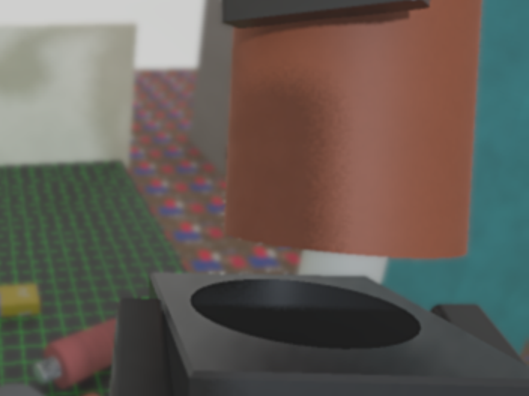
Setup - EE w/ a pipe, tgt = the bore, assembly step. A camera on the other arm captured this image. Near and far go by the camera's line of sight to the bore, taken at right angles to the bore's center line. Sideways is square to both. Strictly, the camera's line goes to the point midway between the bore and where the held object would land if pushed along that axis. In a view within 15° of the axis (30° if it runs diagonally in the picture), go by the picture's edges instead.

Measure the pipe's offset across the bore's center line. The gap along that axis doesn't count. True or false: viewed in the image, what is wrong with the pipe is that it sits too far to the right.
True
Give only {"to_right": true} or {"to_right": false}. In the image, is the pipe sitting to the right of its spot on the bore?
{"to_right": true}
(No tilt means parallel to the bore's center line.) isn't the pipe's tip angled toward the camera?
yes
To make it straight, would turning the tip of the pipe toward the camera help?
No
